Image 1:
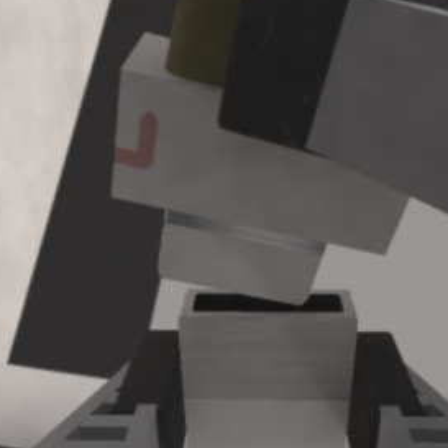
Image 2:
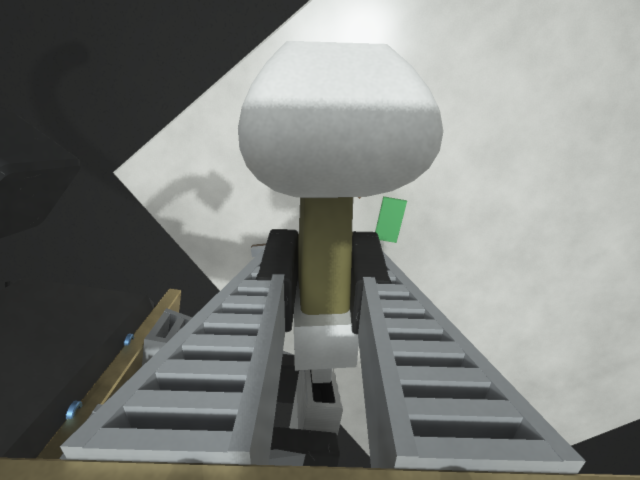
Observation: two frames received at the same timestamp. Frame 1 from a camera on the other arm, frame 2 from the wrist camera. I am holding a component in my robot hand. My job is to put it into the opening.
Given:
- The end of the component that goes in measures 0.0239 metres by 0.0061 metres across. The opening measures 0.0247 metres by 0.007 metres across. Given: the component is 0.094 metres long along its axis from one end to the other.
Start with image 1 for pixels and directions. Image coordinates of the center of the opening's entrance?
(267, 302)

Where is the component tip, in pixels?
(233, 281)

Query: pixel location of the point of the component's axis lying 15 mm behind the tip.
(254, 197)

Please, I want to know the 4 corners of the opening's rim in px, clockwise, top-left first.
(195, 292), (339, 293), (344, 312), (191, 311)

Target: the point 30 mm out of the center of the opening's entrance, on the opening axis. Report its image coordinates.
(270, 110)

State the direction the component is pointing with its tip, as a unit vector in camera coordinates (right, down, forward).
[-0.24, 0.74, 0.63]

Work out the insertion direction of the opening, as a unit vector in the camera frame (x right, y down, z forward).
[-0.01, 0.86, 0.52]

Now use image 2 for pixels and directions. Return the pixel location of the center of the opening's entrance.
(320, 376)

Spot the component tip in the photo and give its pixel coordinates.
(318, 355)

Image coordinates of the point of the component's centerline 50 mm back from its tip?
(323, 225)

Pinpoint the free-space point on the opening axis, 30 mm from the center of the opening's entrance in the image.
(336, 294)

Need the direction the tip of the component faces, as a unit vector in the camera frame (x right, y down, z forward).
[-0.03, 0.87, 0.48]

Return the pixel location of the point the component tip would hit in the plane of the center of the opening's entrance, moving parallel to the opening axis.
(316, 365)

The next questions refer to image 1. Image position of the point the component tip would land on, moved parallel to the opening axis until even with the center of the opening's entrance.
(233, 304)

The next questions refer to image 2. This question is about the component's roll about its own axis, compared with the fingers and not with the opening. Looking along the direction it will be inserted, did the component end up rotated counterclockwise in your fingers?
Yes

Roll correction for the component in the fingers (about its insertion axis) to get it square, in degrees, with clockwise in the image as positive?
6°

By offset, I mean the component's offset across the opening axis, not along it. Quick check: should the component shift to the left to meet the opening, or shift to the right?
It should shift to the right.

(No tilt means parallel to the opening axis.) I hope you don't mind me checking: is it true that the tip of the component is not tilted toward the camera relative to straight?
Yes

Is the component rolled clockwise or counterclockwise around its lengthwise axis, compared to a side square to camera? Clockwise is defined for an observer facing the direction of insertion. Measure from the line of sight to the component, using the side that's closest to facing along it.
counterclockwise

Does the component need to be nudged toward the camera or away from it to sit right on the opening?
Toward it

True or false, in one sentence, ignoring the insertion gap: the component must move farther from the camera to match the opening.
False, it must not move farther from the camera.

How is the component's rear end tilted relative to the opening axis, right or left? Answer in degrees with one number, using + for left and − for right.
6

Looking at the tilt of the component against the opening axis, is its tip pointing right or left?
right
